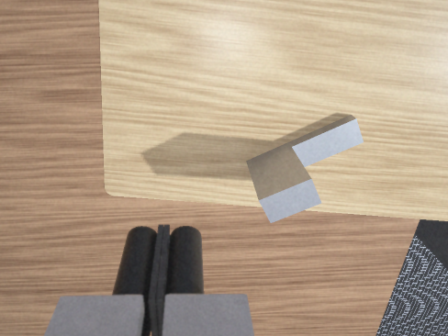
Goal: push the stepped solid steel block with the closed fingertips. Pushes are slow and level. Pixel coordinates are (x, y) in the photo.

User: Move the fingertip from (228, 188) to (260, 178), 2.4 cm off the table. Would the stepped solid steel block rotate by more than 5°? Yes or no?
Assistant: No
